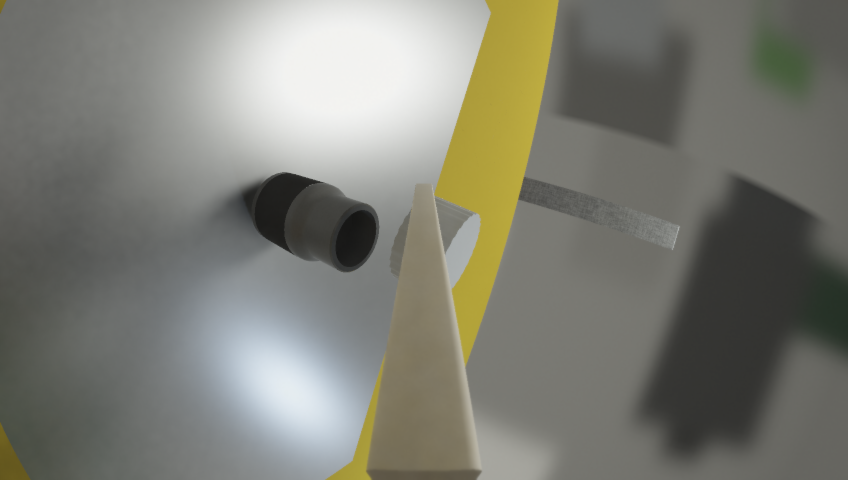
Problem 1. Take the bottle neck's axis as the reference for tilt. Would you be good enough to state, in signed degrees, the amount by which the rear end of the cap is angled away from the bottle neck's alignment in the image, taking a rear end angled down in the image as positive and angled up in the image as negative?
+5.2°
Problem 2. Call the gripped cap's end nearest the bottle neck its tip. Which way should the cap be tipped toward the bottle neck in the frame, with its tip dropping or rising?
dropping
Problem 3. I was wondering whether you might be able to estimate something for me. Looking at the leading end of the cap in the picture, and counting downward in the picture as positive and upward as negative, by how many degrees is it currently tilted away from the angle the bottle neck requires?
-5.2°
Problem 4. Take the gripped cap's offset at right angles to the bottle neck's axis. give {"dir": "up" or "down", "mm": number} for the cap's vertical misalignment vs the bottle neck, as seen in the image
{"dir": "up", "mm": 10.5}
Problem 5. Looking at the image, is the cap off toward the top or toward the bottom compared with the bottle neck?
It's off toward the top of the image.
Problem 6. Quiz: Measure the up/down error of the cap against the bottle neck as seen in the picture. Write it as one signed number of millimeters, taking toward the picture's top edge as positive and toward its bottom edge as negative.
+10.5 mm
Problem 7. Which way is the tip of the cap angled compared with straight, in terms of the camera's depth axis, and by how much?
Toward the camera, 4.9°
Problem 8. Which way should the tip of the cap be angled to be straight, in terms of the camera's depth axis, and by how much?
Away from the camera, 4.9°
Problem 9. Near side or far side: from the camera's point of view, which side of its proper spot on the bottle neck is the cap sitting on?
Far side
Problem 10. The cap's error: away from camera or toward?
Away from the camera.
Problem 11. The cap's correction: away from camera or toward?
Toward the camera.
